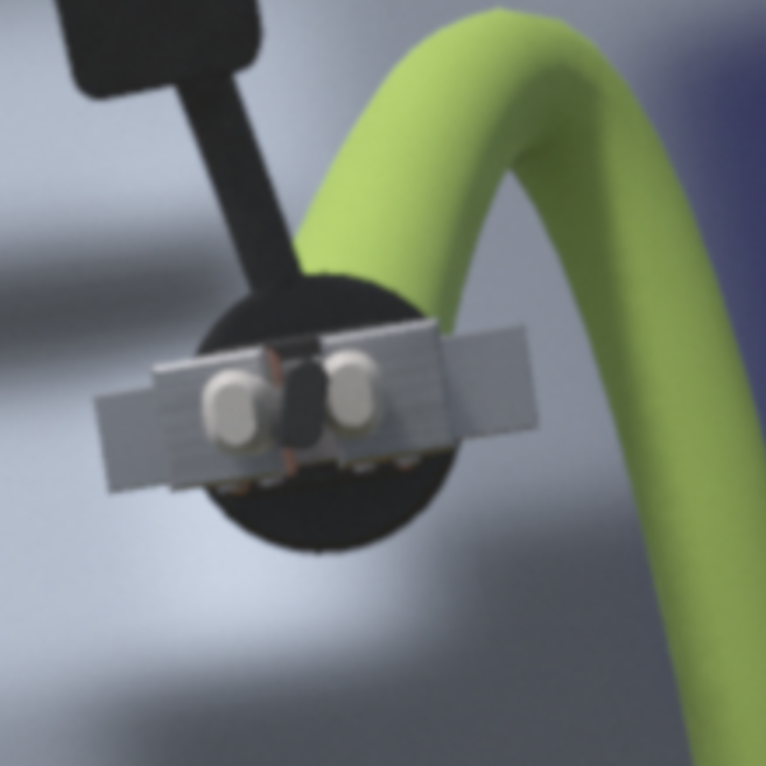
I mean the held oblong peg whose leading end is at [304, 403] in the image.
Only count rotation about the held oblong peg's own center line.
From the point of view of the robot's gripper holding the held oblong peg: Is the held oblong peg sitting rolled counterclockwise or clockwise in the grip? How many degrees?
16 degrees counterclockwise

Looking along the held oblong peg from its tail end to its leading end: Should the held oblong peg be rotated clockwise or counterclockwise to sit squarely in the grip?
Clockwise
